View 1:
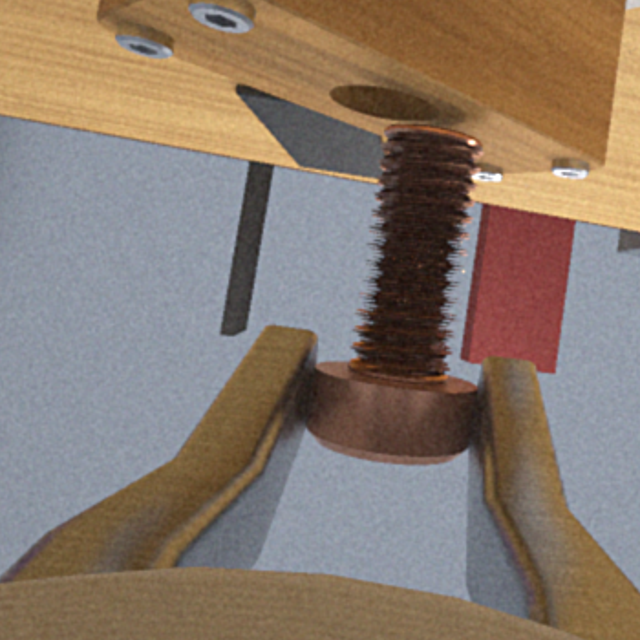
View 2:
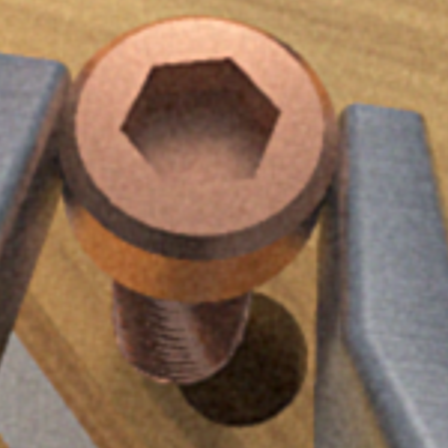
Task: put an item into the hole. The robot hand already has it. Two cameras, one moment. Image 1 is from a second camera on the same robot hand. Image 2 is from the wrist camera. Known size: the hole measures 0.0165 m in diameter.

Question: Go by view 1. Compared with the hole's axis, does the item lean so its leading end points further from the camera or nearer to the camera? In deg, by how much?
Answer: 2.6° nearer

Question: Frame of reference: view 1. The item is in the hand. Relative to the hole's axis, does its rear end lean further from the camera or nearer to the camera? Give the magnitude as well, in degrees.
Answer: 2.6° further

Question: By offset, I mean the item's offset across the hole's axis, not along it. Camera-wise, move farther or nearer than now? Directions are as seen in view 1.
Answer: Nearer

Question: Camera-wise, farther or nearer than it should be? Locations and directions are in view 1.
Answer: Farther

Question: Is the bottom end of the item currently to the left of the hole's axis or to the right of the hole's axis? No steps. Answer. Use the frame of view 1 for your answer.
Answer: Right

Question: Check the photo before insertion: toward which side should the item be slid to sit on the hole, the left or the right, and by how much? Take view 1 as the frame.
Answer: The left, 8.2 mm
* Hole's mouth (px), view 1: (384, 104)
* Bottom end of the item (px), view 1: (434, 136)
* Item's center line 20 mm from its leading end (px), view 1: (414, 264)
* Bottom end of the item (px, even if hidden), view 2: (178, 320)
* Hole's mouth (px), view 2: (240, 356)
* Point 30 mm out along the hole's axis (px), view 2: (263, 266)
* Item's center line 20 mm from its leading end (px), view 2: (186, 251)
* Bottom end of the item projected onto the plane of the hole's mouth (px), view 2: (177, 328)
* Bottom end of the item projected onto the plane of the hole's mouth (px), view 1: (437, 117)
